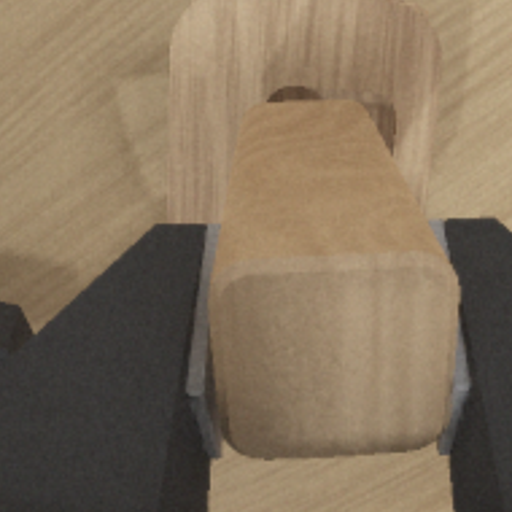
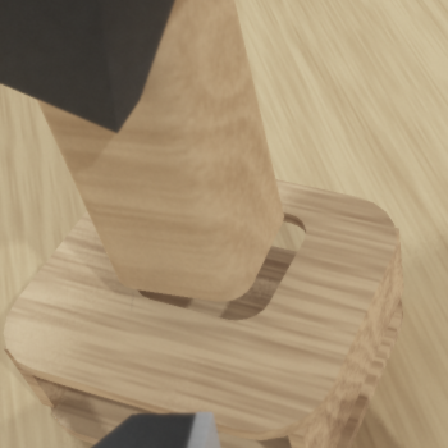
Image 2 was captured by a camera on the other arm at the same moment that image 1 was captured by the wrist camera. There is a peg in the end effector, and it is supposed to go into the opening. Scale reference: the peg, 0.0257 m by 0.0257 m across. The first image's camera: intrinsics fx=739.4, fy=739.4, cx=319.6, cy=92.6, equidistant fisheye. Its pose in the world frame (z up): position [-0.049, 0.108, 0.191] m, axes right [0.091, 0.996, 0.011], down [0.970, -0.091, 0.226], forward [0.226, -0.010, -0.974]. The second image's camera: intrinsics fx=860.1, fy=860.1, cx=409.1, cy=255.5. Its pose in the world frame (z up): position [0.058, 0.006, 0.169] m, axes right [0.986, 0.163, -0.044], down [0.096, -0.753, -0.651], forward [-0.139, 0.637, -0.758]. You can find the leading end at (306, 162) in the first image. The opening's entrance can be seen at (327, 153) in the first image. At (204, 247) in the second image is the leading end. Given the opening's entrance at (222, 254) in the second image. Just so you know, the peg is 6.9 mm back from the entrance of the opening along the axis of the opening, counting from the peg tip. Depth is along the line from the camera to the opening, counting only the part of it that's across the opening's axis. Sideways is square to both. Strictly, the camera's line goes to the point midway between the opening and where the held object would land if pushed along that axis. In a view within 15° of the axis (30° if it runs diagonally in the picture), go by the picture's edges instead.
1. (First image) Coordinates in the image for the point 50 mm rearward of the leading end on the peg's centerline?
(321, 267)
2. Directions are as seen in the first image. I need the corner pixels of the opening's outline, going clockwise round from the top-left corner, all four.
(265, 84), (399, 93), (386, 217), (258, 209)
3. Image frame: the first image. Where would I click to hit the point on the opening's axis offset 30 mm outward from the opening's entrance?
(331, 206)
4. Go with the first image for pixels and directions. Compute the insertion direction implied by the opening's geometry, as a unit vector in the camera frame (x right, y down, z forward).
[-0.01, -0.23, 0.97]
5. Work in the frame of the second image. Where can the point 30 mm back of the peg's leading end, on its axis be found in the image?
(160, 117)
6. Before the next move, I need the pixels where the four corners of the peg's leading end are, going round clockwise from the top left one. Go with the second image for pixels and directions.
(172, 198), (284, 212), (240, 303), (118, 285)
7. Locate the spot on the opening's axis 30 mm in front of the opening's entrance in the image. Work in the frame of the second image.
(184, 138)
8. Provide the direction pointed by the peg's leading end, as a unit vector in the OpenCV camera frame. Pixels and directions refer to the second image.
[0.06, 0.69, 0.72]
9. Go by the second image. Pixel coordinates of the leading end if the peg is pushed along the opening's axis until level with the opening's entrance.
(212, 271)
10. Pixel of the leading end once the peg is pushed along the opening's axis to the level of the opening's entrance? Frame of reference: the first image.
(306, 152)
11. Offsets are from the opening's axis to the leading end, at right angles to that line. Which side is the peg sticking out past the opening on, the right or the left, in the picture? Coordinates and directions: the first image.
left
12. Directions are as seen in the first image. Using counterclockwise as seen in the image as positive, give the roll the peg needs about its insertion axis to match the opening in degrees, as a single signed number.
-5
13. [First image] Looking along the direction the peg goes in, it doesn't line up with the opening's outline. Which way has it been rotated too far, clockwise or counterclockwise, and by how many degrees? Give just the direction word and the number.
counterclockwise 5
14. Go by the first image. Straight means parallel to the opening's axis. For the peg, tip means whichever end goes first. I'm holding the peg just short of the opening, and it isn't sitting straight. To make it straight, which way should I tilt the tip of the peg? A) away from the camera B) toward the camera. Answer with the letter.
B
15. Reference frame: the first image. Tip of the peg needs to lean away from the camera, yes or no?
No
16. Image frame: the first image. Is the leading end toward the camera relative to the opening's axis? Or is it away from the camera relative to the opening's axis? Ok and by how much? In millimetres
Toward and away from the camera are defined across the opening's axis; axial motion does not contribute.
Toward, 0.3 mm
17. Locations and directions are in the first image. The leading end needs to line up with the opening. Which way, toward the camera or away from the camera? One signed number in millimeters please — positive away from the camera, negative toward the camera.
0.3
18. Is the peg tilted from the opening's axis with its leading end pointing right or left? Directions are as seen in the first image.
Left
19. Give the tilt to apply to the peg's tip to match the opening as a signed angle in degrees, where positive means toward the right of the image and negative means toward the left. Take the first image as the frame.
+3°
